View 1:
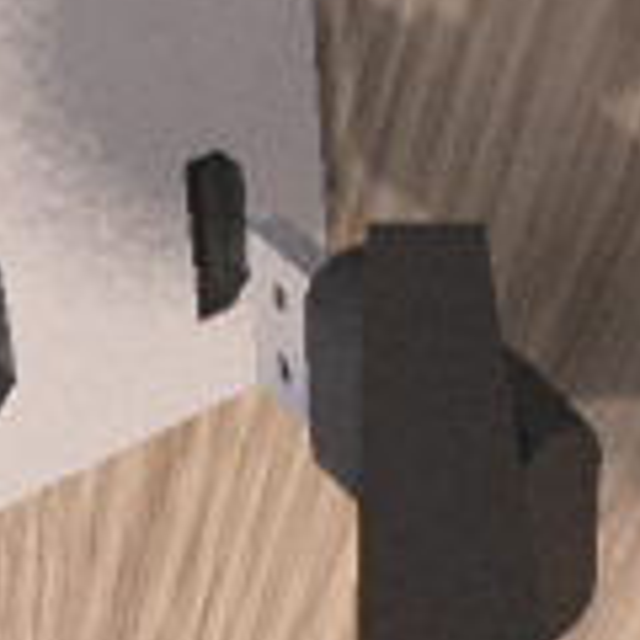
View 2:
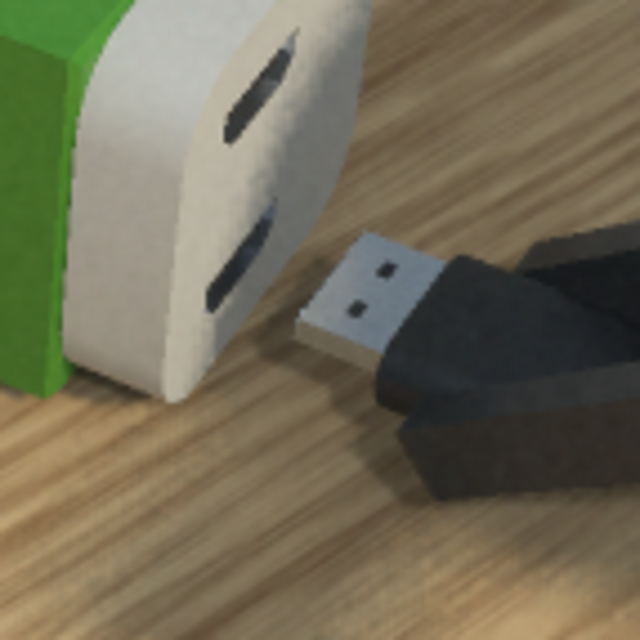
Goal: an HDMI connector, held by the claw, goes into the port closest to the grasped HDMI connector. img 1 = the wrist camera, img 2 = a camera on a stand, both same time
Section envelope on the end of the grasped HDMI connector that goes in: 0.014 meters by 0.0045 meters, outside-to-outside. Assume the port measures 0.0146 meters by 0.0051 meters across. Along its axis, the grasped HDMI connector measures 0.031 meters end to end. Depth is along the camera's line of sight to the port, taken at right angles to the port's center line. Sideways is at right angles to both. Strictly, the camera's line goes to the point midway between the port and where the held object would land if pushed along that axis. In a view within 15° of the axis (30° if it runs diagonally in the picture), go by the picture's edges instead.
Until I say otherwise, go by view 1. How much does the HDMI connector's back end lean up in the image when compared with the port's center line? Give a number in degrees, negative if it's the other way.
-2
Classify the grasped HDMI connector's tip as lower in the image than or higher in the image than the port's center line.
Lower
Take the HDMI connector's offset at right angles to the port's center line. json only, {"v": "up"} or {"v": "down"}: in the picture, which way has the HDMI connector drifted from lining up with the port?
{"v": "down"}
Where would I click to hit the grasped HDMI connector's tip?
[275, 294]
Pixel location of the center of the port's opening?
[219, 233]
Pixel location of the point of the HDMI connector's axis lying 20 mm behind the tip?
[444, 441]
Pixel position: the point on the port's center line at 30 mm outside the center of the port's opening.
[471, 429]
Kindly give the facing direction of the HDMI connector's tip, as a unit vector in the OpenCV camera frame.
[-0.57, -0.37, 0.74]
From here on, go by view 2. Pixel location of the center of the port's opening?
[240, 262]
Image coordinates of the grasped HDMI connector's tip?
[327, 291]
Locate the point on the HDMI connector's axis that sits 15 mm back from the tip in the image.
[477, 350]
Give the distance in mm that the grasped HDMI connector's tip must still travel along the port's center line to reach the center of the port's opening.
9.0 mm
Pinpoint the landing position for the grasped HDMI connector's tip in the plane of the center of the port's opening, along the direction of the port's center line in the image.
[239, 256]
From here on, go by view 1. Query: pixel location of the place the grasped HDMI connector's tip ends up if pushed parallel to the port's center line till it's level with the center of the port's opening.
[209, 241]
